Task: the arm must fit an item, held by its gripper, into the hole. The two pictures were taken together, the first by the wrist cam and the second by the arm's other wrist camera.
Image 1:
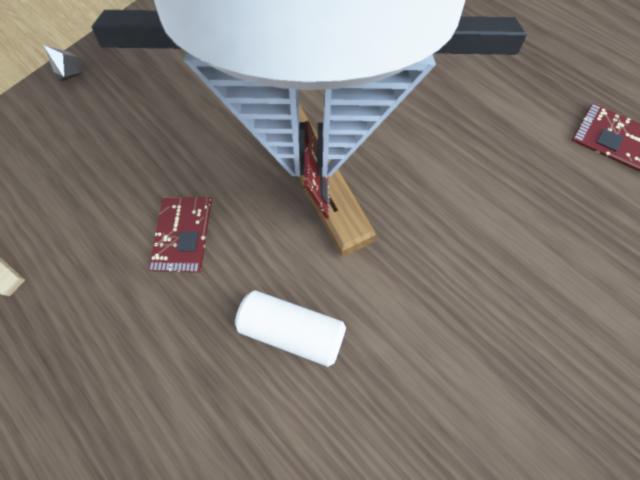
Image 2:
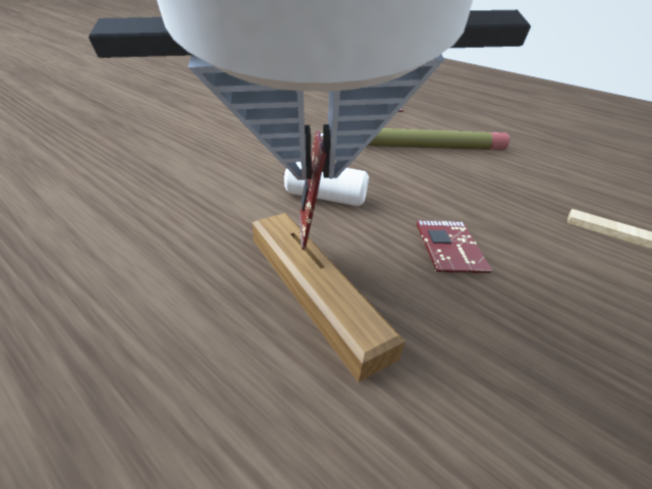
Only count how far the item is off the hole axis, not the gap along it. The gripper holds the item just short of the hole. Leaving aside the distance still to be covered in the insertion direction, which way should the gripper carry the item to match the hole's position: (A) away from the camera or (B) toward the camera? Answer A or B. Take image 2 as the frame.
B

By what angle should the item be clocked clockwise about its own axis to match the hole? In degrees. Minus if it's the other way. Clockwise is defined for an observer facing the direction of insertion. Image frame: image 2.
-26.8

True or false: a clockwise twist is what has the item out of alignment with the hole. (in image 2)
True

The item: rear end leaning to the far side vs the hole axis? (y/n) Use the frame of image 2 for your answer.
yes

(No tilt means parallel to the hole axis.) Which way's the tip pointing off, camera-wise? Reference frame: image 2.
Toward the camera.

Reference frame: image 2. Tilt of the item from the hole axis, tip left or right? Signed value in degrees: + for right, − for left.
-8.0
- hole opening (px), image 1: (323, 189)
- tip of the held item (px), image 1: (327, 192)
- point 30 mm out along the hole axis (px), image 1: (319, 154)
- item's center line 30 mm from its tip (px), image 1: (312, 163)
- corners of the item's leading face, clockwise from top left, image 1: (325, 167), (329, 166), (329, 219), (326, 219)
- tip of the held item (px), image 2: (302, 233)
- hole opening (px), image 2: (306, 249)
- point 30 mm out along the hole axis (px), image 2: (309, 185)
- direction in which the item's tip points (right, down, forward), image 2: [-0.21, 0.83, 0.52]
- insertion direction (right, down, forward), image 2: [-0.07, 0.79, 0.60]
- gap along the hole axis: 5 mm
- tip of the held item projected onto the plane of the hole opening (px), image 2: (301, 243)
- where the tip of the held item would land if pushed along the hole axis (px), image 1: (328, 197)

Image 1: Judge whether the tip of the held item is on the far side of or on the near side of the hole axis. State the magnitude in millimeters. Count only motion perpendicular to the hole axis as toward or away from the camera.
near side, 5 mm
